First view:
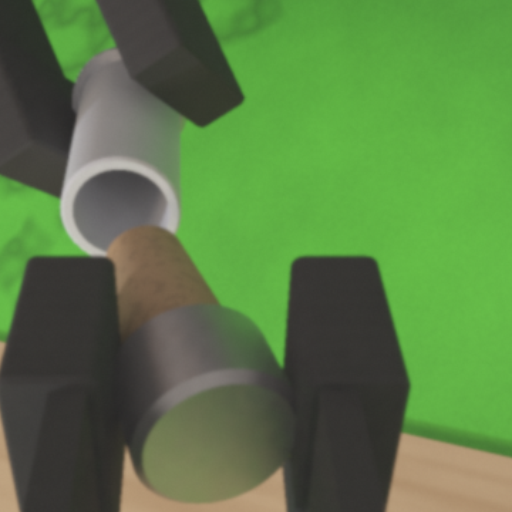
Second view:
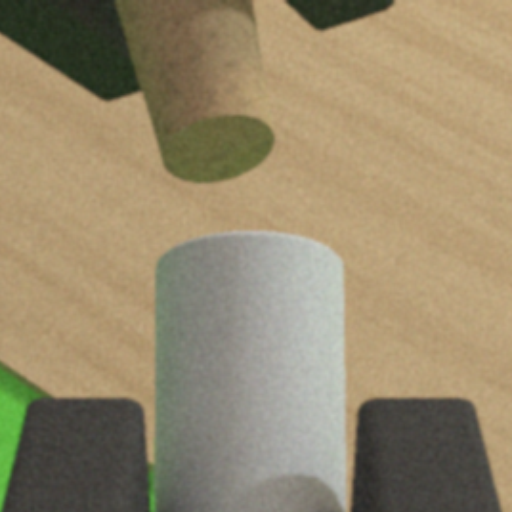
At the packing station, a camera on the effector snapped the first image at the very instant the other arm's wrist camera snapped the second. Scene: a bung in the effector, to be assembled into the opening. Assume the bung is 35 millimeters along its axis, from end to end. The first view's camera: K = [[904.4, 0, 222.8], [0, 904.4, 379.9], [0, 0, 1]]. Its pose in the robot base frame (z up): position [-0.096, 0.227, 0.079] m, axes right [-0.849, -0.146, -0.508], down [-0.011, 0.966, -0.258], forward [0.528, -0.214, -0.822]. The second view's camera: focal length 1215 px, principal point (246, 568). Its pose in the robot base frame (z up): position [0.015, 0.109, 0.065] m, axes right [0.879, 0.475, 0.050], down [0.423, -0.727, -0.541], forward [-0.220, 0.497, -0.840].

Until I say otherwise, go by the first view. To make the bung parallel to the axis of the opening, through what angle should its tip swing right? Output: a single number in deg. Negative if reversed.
14
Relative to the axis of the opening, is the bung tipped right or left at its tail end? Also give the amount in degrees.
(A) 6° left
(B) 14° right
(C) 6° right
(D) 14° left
B
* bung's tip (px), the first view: (144, 261)
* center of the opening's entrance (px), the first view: (121, 213)
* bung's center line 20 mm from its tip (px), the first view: (183, 354)
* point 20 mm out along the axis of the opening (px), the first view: (113, 296)
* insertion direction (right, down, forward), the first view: [-0.04, -0.64, 0.77]
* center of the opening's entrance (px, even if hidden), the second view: (249, 265)
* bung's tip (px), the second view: (218, 150)
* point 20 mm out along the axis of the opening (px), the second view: (248, 48)
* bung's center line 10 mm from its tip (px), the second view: (197, 55)
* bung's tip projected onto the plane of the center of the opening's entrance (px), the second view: (218, 274)
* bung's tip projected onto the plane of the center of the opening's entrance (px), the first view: (146, 215)
